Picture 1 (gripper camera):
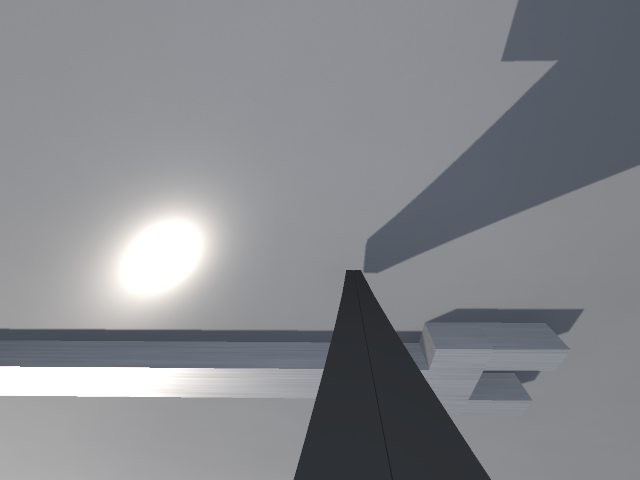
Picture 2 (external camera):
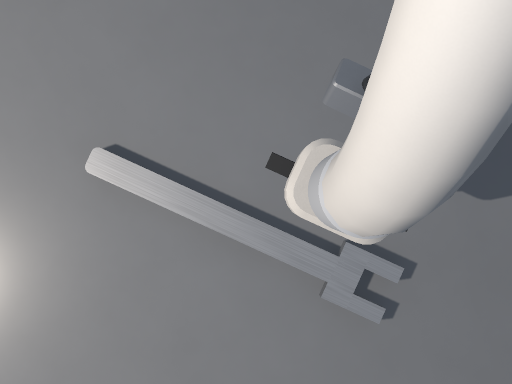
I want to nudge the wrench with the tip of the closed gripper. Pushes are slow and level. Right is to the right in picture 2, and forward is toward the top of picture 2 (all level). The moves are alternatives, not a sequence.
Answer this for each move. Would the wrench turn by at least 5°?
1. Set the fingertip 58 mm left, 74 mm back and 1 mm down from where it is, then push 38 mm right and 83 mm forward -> Yes
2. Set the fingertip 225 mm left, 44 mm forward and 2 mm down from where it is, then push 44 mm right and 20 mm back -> No
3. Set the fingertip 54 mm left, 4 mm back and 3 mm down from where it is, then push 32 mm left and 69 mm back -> Yes
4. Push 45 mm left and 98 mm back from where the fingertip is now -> Yes
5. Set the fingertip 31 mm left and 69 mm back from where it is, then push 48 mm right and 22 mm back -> No
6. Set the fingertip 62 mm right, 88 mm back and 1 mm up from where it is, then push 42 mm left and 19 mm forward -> No
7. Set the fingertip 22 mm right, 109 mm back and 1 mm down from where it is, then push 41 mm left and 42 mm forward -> No
